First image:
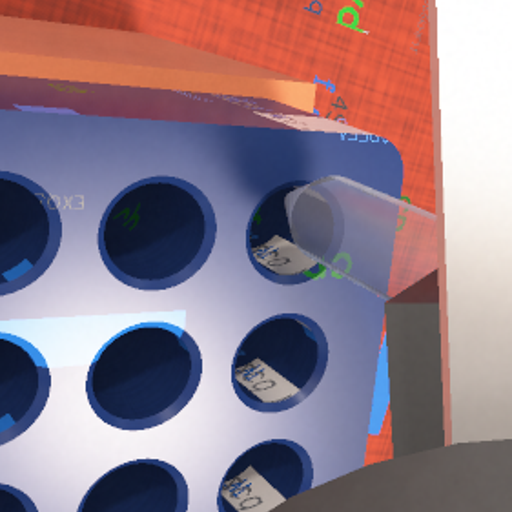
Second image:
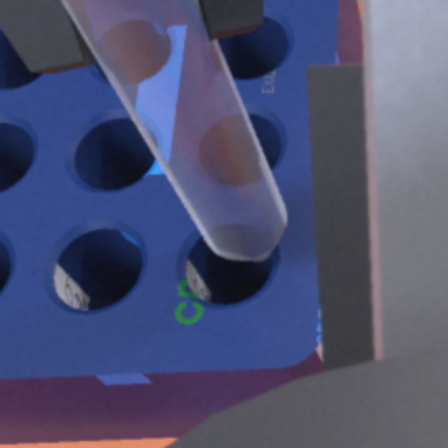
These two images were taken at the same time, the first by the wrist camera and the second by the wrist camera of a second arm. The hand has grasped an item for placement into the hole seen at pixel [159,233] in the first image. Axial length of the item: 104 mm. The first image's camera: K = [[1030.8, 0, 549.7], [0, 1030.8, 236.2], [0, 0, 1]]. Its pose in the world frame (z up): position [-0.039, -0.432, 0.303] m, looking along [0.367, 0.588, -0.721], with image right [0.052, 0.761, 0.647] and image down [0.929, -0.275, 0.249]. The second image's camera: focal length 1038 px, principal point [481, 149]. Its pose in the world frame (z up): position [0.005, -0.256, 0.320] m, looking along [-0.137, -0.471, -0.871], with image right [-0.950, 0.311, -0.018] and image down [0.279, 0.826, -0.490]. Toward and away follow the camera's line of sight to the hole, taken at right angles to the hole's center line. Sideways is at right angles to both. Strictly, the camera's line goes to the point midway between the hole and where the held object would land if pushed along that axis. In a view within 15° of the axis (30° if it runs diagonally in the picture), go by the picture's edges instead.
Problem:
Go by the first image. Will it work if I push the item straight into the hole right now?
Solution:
Not yet. Shift the item 17.1 mm down in the image and 19.5 mm closer to the camera. Then push it straight in.
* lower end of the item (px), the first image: [293, 201]
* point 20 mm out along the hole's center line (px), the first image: [205, 264]
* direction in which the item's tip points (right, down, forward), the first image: [-0.64, -0.25, 0.72]
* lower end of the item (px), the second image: [260, 252]
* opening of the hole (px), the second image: [238, 145]
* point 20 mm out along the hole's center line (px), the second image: [216, 95]
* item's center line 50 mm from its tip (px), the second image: [196, 124]
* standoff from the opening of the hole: 0.2 mm
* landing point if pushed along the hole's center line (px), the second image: [260, 252]
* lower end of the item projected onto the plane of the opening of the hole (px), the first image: [293, 200]
